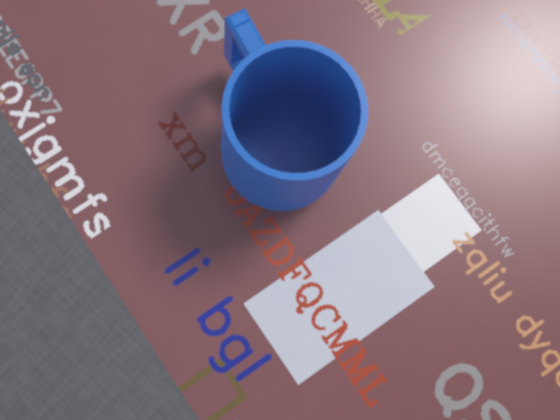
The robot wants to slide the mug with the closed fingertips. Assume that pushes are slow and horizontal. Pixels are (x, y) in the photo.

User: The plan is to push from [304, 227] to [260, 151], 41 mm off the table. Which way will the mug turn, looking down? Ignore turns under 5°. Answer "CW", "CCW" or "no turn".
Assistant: CW
